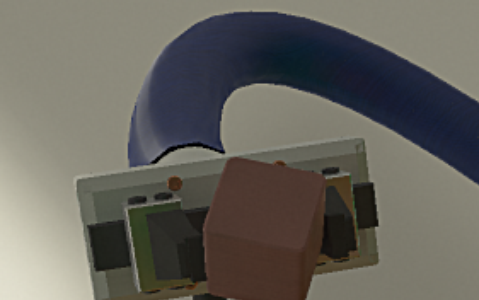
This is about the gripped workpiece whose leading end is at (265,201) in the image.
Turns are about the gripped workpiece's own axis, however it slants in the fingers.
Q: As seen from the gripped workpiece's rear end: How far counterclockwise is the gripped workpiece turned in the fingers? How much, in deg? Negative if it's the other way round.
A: 27.1
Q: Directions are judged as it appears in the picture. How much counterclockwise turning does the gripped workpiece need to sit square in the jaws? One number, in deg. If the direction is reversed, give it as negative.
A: 27.1
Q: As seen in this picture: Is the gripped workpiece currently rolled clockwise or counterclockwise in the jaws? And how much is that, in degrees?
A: clockwise, 27.1 degrees
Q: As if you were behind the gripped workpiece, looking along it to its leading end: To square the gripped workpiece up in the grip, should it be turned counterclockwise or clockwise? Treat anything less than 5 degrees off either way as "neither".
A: clockwise
